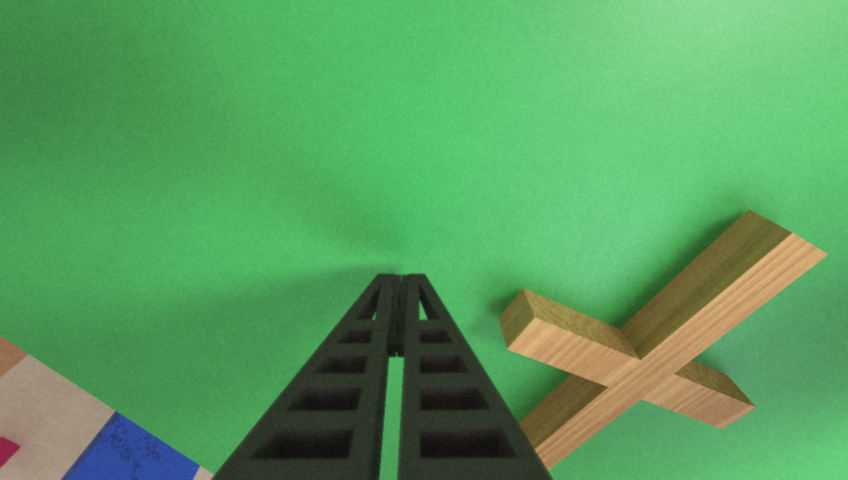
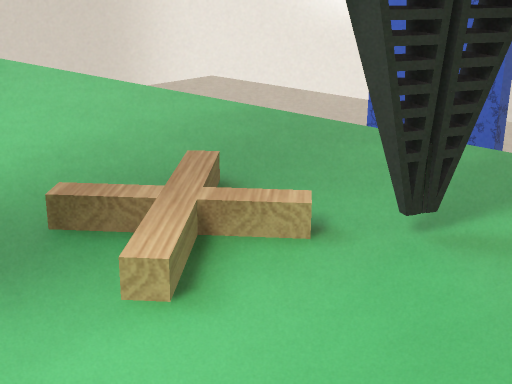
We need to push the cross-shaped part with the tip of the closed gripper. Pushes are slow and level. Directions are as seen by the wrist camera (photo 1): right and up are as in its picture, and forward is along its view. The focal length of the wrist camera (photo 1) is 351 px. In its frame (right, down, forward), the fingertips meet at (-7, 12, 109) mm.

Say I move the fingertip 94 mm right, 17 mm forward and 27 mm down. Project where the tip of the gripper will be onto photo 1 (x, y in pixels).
(665, 349)

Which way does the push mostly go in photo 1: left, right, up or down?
right

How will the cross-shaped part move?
It slides, and turns clockwise by about 25° (seen from above).

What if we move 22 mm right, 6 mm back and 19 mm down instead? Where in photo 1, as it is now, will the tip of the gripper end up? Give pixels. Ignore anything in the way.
(475, 347)
